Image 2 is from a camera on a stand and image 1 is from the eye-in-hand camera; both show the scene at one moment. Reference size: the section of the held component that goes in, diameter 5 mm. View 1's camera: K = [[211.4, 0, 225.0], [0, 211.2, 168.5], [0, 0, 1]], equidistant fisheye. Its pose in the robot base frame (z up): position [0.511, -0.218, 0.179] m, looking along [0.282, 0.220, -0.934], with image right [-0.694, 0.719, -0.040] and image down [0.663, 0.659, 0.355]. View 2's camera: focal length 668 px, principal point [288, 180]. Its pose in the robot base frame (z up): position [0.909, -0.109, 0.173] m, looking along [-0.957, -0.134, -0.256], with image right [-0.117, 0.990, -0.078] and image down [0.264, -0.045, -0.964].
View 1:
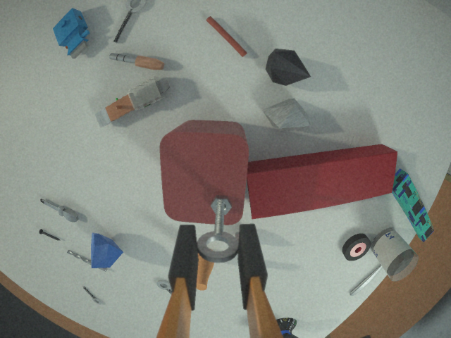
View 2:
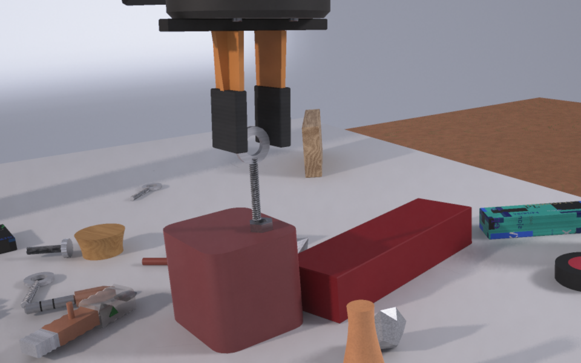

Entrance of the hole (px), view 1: [221, 206]
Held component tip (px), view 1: [220, 202]
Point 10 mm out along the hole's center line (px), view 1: [220, 214]
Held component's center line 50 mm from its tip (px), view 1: [216, 258]
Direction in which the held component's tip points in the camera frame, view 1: [0.02, -0.38, 0.93]
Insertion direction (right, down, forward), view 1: [0.04, -0.36, 0.93]
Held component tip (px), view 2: [256, 219]
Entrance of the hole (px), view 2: [260, 221]
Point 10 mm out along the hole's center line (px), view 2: [259, 203]
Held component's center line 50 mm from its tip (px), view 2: [251, 129]
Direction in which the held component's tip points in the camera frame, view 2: [0.05, 0.96, 0.26]
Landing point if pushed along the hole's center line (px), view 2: [256, 219]
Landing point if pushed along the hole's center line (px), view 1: [220, 201]

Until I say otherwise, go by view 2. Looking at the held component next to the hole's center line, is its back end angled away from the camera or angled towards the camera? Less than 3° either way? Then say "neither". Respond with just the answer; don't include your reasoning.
neither

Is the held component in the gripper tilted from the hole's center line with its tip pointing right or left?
Left

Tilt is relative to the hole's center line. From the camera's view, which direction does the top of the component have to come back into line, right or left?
Left

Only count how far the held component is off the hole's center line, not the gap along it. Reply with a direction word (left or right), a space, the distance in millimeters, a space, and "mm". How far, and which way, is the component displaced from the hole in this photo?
left 2.1 mm

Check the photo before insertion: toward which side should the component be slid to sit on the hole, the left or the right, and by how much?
The right, 2.1 mm

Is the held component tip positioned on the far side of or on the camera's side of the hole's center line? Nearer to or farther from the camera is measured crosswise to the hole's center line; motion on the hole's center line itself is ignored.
Far side
